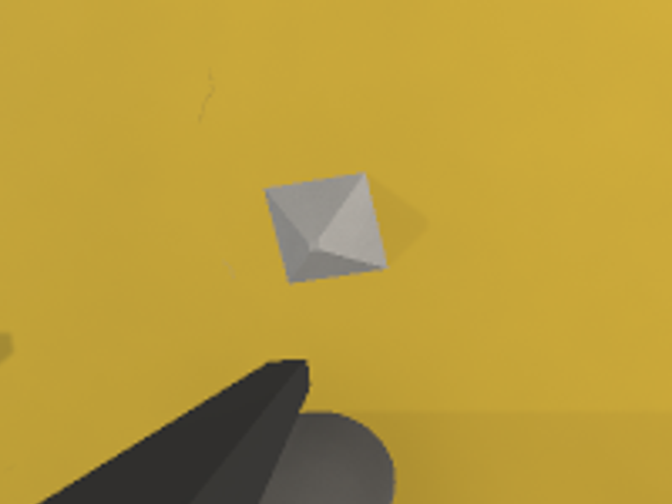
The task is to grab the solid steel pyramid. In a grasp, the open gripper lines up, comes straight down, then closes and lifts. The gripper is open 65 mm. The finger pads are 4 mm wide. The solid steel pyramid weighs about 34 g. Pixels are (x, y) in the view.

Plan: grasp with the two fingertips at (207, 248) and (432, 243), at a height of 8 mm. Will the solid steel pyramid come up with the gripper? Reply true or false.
false
